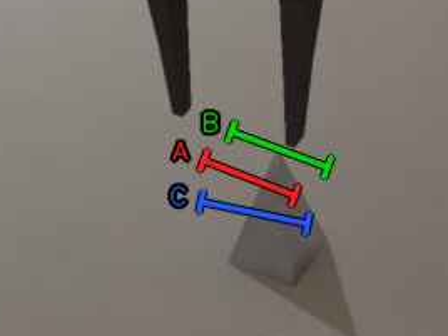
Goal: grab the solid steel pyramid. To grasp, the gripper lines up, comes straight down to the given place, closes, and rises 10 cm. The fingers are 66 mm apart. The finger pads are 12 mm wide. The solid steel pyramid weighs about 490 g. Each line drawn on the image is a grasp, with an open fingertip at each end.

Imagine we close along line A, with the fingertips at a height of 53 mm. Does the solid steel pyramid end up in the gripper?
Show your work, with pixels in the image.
Open fingertips: (203, 160) and (294, 195)
Way in: clear.
The fingers overlap it by 26 mm from their tips.
Width at the pads: 17 mm
Once gripped, the pads press on it about 15° from head-on.
Weight: about 490 g
Center of mass: (278, 227), 1 mm horizontally from the middle of where it's gripped
The pads can hold that.
Answer: Yes
